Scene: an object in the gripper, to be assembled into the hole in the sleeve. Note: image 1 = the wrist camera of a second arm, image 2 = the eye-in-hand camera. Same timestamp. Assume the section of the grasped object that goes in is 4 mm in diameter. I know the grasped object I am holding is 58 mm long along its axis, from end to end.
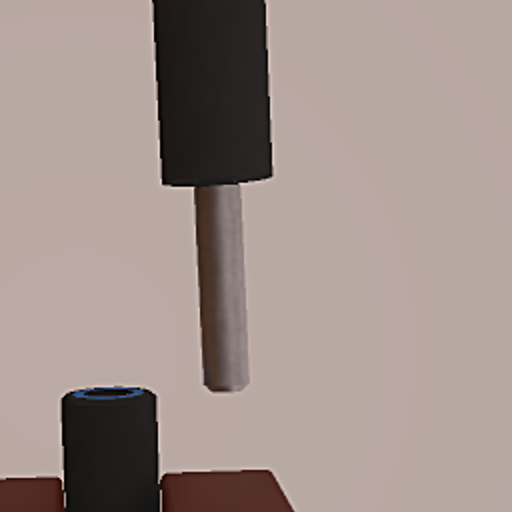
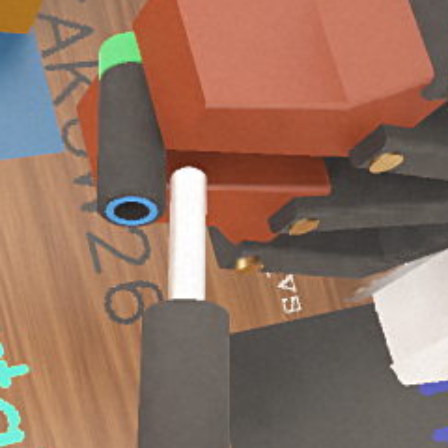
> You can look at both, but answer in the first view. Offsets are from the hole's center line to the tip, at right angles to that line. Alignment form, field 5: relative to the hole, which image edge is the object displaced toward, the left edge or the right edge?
Right edge

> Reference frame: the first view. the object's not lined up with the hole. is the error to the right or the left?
to the right

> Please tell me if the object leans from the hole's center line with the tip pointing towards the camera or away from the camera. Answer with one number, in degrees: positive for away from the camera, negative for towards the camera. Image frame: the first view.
-2

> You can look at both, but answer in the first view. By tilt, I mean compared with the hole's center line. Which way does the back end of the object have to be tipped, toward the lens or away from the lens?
Toward the lens

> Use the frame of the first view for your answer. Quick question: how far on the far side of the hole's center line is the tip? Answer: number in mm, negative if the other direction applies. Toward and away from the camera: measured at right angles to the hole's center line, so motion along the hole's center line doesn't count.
-1.6

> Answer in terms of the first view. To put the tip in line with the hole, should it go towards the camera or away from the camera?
away
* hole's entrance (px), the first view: (108, 393)
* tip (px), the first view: (226, 390)
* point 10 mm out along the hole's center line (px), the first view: (104, 280)
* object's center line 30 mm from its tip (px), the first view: (210, 36)
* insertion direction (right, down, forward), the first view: [0.04, 0.99, 0.11]
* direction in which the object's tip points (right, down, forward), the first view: [0.06, 1.00, 0.07]
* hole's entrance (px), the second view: (131, 211)
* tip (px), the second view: (188, 174)
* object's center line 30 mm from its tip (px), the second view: (183, 424)
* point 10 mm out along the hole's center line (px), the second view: (131, 284)
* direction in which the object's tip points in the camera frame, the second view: [0.03, -0.93, 0.36]
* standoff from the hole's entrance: 0.2 mm
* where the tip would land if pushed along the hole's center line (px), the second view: (188, 172)
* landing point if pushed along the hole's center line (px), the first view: (226, 392)
